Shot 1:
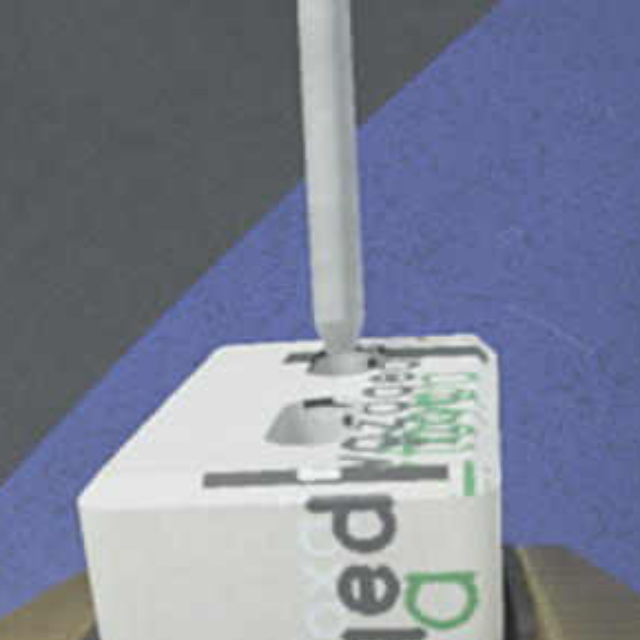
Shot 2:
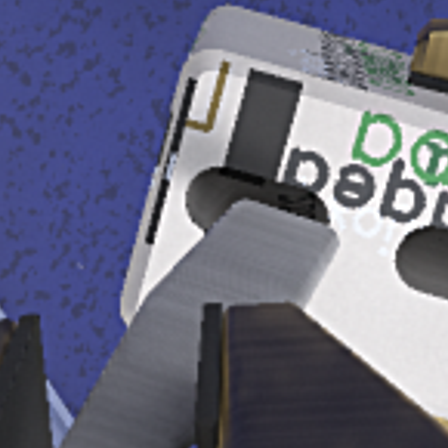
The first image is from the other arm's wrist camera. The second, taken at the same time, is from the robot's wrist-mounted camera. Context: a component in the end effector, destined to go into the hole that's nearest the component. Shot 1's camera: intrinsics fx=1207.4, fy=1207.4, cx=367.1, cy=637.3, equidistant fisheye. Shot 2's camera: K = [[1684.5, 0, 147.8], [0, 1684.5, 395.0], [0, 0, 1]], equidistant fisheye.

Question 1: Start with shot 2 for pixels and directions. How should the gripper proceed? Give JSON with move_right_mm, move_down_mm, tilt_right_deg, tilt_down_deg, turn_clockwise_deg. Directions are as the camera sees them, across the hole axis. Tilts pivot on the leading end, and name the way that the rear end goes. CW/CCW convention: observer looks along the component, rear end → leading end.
{"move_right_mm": -4.0, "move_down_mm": -1.1, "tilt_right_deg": 8, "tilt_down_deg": 2, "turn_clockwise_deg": 0}
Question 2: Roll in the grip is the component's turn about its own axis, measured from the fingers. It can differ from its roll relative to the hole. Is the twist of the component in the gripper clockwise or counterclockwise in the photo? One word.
clockwise
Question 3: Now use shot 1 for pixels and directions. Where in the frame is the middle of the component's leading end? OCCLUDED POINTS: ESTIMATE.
[341, 351]
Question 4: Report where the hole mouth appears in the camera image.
[347, 359]
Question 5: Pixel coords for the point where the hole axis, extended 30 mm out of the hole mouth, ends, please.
[329, 121]
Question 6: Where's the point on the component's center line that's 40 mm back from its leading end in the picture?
[325, 29]
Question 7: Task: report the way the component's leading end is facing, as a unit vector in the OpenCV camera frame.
[0.05, 0.95, 0.30]
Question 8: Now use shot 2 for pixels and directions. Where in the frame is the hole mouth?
[257, 211]
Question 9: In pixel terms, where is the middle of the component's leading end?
[288, 223]
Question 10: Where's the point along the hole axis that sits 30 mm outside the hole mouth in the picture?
[250, 273]
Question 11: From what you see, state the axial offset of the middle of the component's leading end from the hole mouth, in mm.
2.0 mm
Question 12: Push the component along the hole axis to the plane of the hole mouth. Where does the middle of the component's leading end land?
[288, 220]
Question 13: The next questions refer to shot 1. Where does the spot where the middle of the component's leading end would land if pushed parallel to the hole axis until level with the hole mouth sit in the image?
[342, 366]
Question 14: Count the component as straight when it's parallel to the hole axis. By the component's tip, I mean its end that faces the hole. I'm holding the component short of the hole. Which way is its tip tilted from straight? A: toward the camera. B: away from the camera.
A
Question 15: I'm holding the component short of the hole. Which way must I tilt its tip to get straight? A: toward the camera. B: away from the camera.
B
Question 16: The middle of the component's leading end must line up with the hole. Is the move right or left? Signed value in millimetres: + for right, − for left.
0.6
